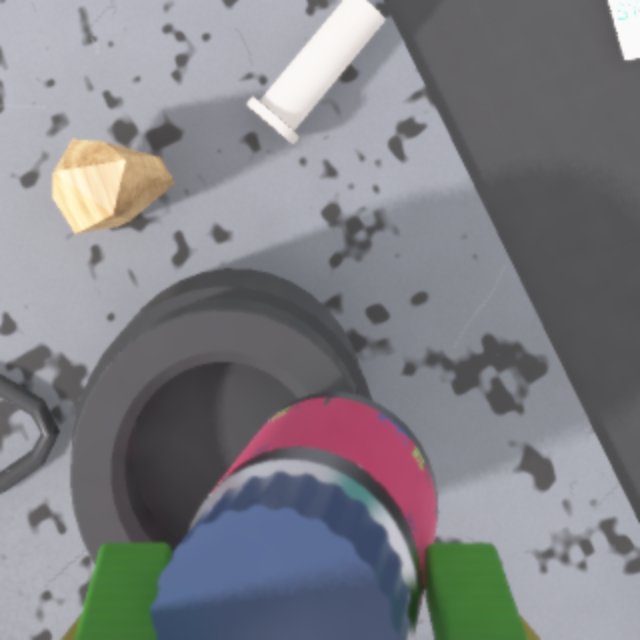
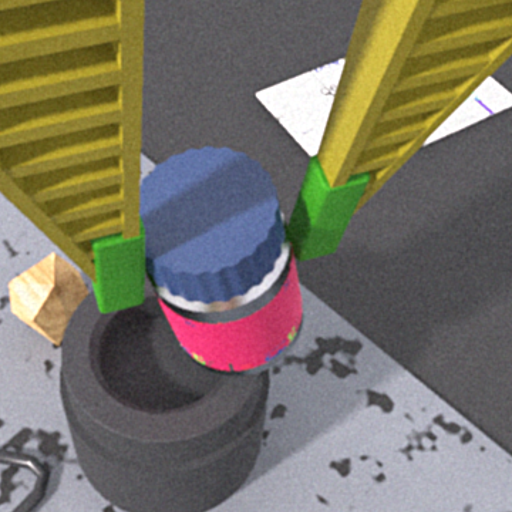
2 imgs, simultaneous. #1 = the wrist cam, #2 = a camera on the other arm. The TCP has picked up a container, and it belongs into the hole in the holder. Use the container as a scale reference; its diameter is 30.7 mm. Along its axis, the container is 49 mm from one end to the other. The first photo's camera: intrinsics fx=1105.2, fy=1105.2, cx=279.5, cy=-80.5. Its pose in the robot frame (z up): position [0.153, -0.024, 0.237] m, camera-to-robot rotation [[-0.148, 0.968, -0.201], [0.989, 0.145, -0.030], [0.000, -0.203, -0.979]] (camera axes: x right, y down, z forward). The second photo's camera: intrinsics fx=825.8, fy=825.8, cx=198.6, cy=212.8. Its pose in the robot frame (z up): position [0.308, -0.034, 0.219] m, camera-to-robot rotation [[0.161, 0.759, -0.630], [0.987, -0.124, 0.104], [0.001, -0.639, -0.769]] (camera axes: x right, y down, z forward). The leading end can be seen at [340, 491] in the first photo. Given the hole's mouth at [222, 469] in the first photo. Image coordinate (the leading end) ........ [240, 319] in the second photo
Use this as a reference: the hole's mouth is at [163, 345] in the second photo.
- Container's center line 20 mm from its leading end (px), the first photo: [318, 541]
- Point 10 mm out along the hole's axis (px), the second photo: [161, 323]
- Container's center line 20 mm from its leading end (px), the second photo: [226, 279]
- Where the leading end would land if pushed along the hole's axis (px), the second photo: [239, 331]
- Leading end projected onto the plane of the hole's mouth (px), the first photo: [339, 481]

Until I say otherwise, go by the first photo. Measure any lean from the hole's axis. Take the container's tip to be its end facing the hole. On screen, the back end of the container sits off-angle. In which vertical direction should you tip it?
Up

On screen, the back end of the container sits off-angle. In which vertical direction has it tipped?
Down

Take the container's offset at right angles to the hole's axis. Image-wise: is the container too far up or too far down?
Too far down

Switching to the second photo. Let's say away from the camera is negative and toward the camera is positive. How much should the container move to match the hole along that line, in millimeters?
+4.1 mm

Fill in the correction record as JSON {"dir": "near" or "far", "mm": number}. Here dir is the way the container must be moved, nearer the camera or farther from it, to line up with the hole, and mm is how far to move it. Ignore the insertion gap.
{"dir": "near", "mm": 4.1}

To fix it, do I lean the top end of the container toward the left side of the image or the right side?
Right side

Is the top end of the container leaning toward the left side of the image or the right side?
Left side
